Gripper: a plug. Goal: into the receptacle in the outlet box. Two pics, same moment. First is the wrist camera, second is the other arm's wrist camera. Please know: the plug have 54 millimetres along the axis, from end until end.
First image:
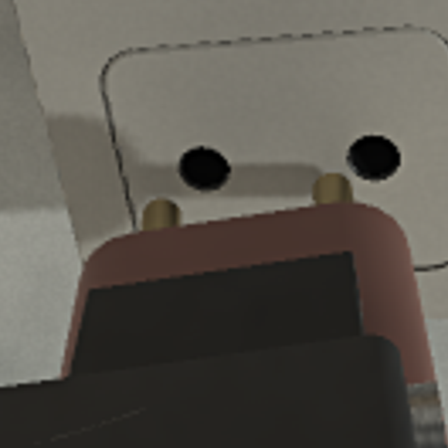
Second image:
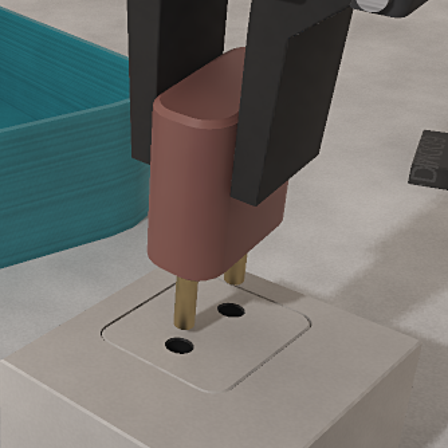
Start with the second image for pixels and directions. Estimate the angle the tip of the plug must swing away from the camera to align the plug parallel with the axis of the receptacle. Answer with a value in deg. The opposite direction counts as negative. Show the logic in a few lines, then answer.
If it were straight, the plug would be seen about 58° from end-on
It's seen about 49° from end-on
Its tail end leans 58 - 49 = 9° closer to the camera, so its tip points farther from the camera
Final answer: -9

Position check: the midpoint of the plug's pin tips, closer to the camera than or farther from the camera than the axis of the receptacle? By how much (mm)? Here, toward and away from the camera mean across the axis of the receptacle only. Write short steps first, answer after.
The second image: tip at [209, 302], receptacle at [205, 327]
The first image: tip at [246, 201], receptacle at [287, 163]
Let g be the gap along the axis, d the offset away from the second image's camera, and s the offset to the right in the second image
s ≈ 0.2 mm
In the second image it looks 5.5 mm out along the axis: 0.84 g + 0.55 d = 5.5
In the first image it looks -3.7 mm across the axis (right is positive): -0.67 d - 0.74 s = -3.7
Solving: g = 3.1 mm, d = 5.3 mm
Final answer: Farther, 5.3 mm
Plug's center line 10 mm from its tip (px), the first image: [246, 245]
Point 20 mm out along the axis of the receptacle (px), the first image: [267, 269]
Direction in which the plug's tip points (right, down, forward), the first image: [0.00, -0.51, 0.86]
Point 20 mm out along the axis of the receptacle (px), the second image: [214, 245]
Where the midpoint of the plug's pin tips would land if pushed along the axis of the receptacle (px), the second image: [208, 314]
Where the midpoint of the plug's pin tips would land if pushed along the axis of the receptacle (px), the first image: [250, 185]

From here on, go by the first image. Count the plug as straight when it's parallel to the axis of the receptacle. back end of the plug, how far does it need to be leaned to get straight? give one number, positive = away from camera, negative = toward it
+7°

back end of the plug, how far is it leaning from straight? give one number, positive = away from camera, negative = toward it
-7°

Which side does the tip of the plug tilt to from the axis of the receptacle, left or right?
Left

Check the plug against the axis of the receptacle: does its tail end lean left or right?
Right
